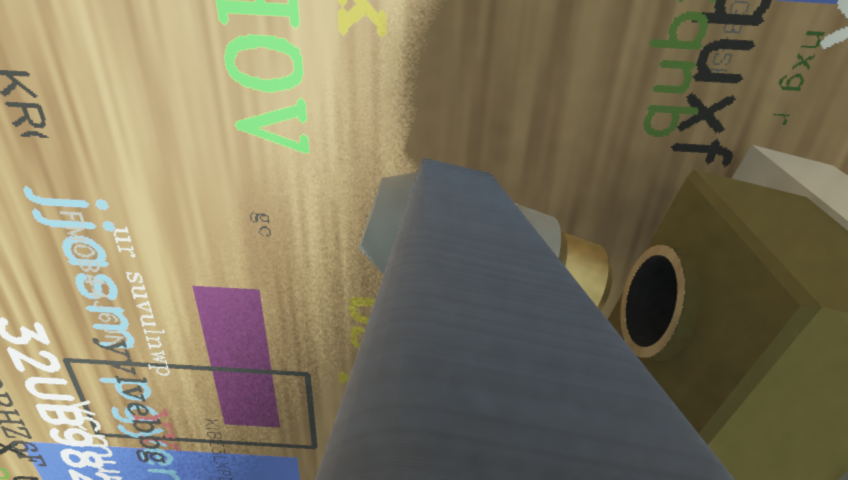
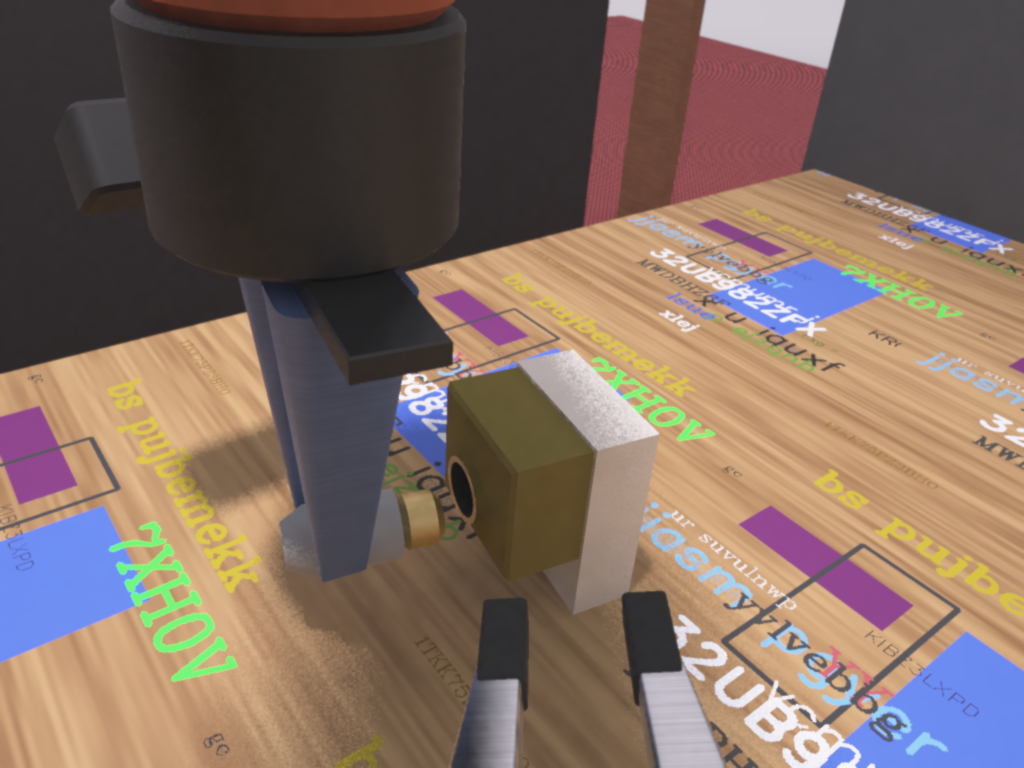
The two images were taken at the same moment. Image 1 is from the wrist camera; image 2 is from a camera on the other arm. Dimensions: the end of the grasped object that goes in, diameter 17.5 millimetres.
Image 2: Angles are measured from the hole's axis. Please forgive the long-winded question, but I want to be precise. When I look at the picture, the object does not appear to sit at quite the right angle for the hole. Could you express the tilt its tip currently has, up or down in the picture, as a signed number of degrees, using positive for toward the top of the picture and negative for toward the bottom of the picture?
-5°

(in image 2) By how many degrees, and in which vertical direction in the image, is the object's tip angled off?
5° down

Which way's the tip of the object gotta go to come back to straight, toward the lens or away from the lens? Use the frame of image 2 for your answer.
Away

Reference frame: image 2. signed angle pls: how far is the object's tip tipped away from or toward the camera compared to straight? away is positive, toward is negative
-5°
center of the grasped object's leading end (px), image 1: [595, 289]
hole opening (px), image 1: [649, 300]
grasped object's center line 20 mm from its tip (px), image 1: [505, 258]
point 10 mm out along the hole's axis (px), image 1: [601, 289]
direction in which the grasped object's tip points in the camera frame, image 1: [0.94, 0.31, 0.15]
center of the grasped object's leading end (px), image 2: [440, 515]
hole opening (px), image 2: [461, 489]
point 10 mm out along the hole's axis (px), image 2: [432, 497]
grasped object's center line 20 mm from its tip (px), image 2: [377, 527]
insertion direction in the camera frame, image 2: [0.89, -0.20, 0.40]
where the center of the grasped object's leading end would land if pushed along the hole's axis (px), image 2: [465, 508]
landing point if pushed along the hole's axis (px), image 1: [634, 297]

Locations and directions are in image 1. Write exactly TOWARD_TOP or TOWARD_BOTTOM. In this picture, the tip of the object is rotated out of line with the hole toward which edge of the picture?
TOWARD_BOTTOM

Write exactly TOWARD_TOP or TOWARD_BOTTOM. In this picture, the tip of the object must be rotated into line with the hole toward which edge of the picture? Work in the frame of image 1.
TOWARD_TOP

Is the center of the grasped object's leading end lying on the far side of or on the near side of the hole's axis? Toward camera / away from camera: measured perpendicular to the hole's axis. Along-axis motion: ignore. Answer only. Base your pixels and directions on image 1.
far side
